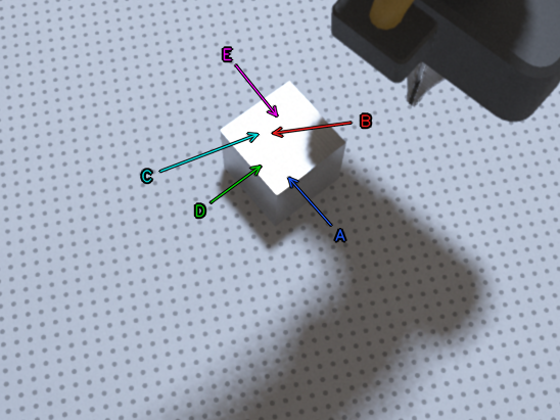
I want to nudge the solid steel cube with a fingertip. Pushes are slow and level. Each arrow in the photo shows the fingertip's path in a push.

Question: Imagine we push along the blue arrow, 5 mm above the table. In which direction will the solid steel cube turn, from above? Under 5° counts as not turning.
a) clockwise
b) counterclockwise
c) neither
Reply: c
